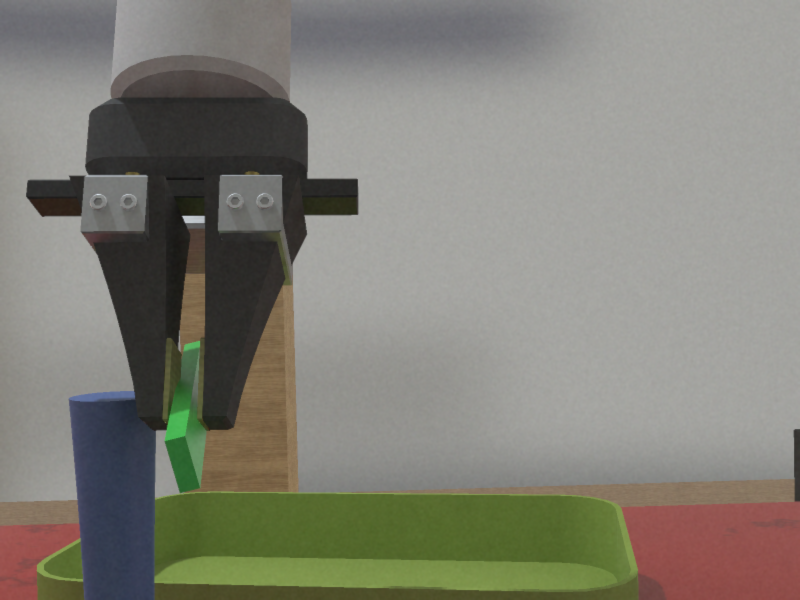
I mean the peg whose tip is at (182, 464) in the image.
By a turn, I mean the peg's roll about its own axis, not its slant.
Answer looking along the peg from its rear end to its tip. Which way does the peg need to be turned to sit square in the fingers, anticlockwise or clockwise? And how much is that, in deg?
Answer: 12.0 degrees anticlockwise

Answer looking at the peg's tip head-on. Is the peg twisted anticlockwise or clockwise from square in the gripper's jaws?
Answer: anticlockwise

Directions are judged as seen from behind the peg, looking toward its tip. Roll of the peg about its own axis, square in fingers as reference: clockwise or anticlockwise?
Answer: clockwise

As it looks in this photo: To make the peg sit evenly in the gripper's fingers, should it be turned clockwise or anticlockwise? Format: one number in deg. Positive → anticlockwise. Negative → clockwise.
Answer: -12.0
